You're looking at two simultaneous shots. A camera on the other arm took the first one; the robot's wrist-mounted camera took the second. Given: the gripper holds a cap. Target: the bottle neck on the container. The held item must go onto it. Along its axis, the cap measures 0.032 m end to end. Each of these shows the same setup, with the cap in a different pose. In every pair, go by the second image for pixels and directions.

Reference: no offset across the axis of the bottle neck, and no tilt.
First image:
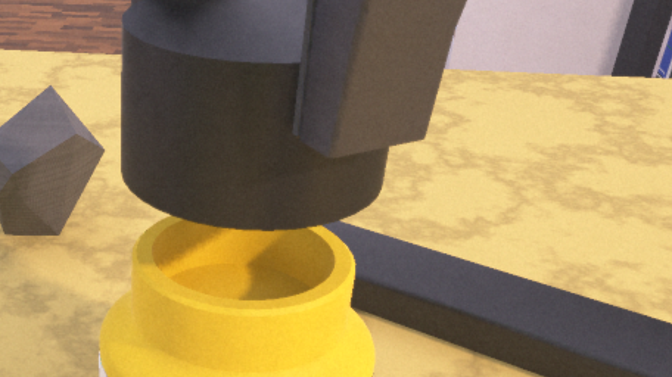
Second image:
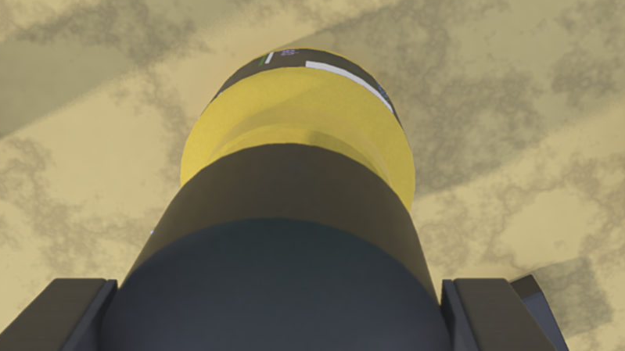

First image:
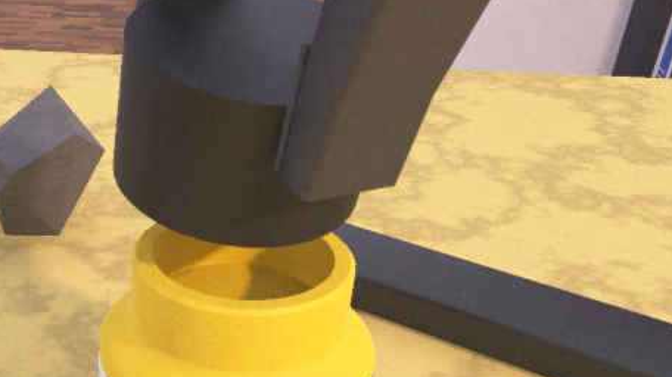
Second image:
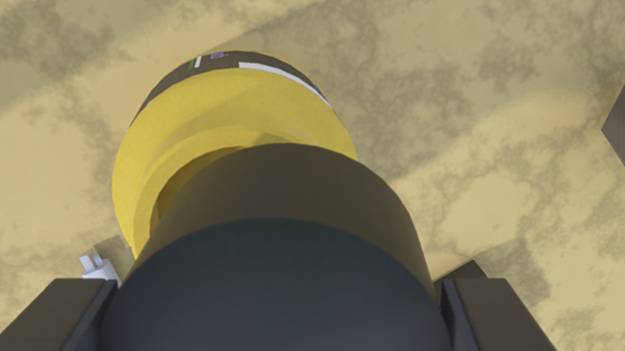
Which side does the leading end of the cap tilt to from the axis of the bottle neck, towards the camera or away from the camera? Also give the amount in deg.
Towards, 0.3°

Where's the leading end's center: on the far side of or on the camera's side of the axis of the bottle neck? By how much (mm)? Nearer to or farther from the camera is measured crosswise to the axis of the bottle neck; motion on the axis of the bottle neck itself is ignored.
Far side, 2 mm

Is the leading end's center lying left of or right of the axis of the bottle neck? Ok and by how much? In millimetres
Right, 9 mm

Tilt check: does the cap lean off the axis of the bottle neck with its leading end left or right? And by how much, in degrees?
Right, 9.2°

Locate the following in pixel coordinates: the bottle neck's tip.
(242, 230)
